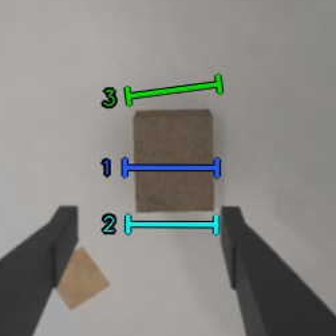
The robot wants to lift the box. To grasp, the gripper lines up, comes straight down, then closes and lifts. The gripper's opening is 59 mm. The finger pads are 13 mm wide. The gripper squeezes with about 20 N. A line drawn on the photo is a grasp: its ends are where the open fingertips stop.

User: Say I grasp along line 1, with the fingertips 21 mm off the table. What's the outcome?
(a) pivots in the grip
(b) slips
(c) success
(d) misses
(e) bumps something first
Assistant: c
